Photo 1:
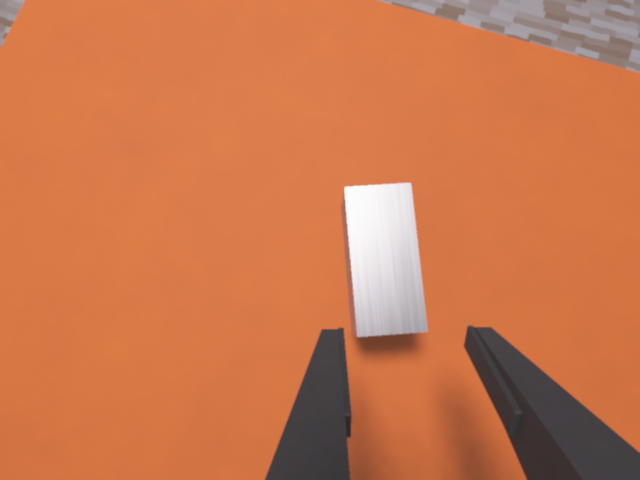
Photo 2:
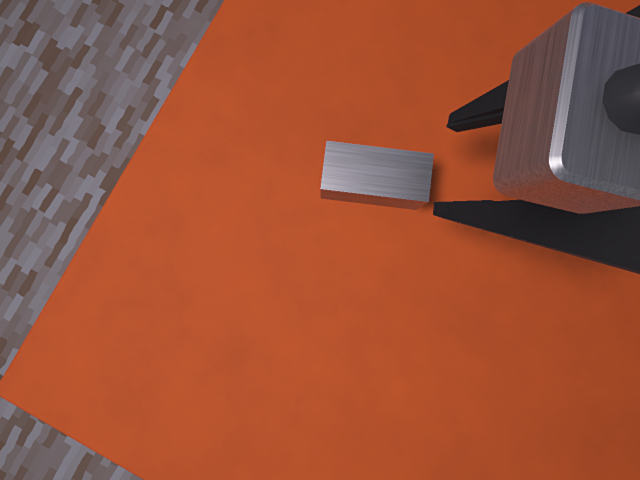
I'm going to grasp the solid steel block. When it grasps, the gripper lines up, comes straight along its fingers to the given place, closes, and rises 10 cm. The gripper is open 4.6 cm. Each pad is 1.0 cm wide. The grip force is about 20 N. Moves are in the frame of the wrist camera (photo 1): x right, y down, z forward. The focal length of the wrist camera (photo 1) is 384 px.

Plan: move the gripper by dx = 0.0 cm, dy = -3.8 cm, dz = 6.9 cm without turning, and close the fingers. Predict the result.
It's held firmly, and lifts cleanly.

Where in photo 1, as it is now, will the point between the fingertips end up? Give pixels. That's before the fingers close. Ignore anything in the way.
(376, 236)

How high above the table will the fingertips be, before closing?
2.7 cm

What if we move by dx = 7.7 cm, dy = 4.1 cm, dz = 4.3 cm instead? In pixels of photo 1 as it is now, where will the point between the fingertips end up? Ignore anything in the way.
(541, 398)

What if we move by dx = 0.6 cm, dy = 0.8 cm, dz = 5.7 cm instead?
(392, 324)

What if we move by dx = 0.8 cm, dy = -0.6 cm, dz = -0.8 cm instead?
(430, 323)

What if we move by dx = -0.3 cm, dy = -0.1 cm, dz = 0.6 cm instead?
(392, 329)

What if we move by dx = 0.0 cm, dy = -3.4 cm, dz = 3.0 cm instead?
(389, 244)

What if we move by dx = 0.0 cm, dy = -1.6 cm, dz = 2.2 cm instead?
(393, 287)

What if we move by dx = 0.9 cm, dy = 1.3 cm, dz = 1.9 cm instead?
(416, 356)
